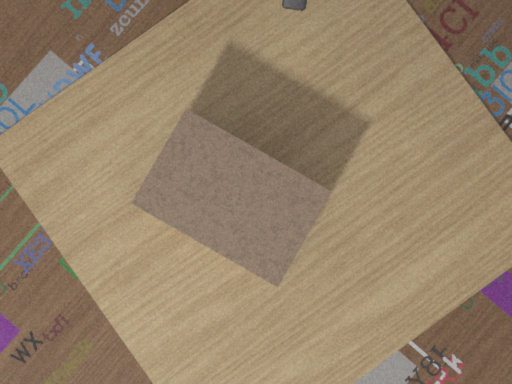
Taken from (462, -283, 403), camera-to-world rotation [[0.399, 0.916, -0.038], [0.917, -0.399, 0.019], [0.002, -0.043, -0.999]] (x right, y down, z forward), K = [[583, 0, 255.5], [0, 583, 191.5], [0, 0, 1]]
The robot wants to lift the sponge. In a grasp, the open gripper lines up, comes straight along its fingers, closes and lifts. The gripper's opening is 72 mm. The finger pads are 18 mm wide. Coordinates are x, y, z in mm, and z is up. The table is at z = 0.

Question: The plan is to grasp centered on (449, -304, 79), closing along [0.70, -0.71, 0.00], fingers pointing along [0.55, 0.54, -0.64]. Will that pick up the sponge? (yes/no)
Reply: no
